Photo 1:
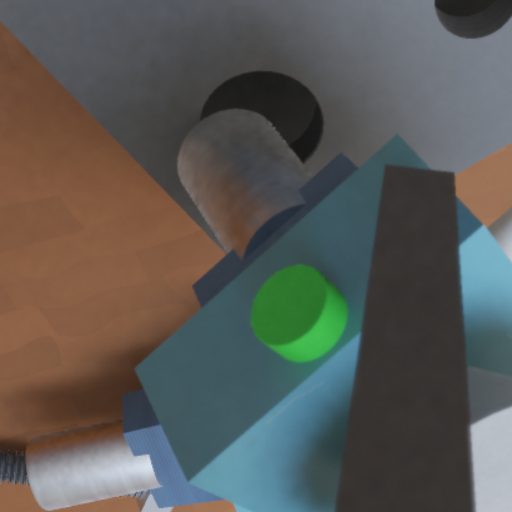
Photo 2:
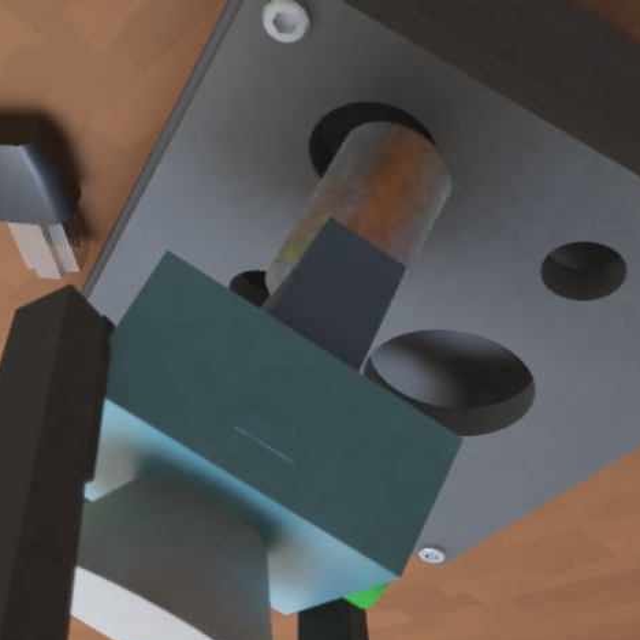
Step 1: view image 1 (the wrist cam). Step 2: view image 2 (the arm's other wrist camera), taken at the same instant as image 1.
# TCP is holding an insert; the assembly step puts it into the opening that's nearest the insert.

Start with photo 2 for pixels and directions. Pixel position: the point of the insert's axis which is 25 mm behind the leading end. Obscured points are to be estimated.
(318, 307)
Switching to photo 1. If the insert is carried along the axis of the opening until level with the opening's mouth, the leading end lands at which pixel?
(225, 135)
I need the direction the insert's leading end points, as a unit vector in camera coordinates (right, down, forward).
[-0.51, -0.68, 0.54]
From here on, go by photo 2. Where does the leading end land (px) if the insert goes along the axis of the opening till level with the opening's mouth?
(404, 138)
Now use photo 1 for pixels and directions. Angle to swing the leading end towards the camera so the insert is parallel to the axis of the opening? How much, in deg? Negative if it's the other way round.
-2
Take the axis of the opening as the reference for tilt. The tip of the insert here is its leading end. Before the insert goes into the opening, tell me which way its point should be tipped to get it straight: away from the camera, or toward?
Away
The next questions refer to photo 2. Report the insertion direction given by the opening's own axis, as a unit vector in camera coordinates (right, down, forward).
[0.21, -0.84, 0.50]
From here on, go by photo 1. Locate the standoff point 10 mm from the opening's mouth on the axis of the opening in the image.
(270, 165)
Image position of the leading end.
(227, 155)
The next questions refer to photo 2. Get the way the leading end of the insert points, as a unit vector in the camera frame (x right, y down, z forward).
[0.45, -0.83, 0.32]
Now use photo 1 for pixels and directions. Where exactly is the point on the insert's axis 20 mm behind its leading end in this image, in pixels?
(284, 234)
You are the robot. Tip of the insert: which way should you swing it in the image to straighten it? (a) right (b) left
a
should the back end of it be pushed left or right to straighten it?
left
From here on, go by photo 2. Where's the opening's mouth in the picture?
(372, 156)
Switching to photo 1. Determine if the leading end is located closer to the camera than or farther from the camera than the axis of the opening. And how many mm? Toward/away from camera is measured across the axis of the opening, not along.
1 mm farther
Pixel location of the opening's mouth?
(262, 127)
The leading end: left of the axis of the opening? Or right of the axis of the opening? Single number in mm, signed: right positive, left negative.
-6
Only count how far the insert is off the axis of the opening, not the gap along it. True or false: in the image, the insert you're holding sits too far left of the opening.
True
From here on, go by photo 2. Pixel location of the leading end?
(399, 163)
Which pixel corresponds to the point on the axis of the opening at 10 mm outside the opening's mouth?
(360, 206)
